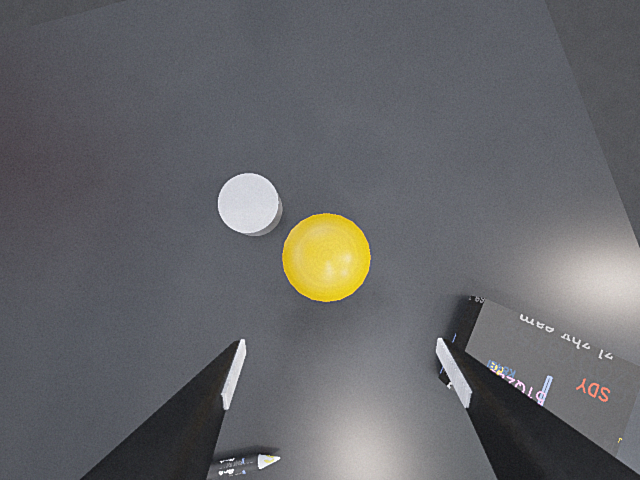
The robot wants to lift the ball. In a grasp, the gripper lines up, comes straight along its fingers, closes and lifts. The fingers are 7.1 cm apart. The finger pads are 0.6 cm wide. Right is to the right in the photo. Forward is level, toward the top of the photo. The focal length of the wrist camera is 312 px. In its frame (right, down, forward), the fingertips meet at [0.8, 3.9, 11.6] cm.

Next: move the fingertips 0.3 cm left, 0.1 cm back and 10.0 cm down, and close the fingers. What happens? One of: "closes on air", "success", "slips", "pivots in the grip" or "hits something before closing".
closes on air

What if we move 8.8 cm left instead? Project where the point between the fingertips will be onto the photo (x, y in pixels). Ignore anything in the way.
[105, 345]

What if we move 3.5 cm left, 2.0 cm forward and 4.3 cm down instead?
[266, 284]

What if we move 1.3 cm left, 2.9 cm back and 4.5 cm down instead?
[310, 381]

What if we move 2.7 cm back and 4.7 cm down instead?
[335, 376]

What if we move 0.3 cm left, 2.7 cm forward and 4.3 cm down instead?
[329, 270]

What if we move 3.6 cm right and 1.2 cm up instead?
[450, 354]

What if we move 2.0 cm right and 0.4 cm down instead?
[391, 342]

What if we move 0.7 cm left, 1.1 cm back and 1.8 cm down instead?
[322, 361]
